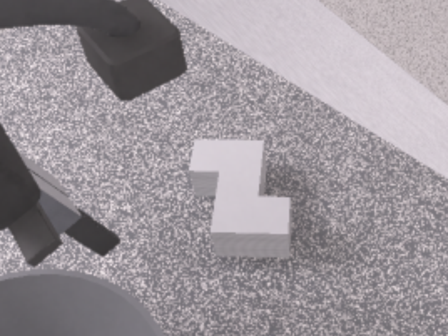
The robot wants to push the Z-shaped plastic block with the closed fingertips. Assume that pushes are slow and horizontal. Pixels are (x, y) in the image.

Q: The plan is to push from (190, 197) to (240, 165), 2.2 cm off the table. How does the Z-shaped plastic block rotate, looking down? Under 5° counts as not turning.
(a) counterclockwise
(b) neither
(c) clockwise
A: c
